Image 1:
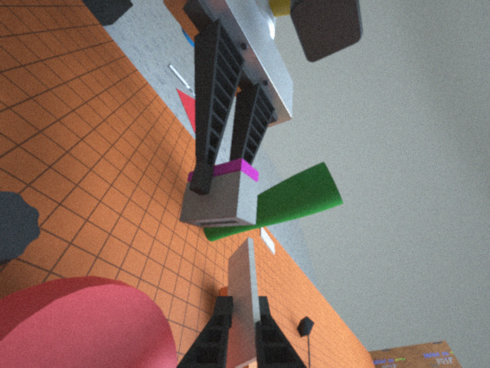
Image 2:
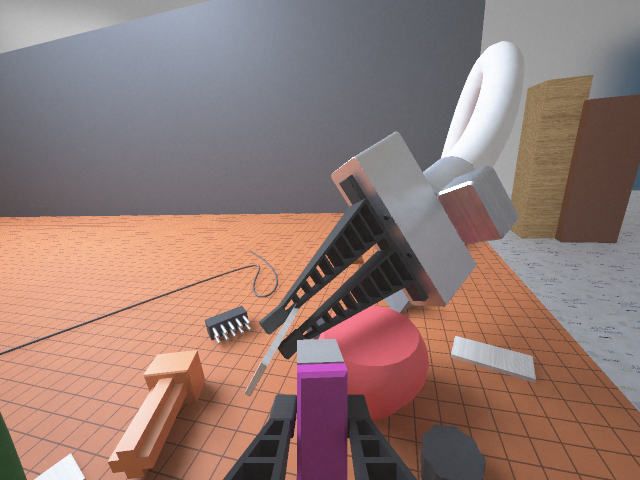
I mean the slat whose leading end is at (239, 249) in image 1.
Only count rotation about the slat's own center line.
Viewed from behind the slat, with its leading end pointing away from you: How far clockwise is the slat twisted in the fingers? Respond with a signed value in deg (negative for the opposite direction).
29
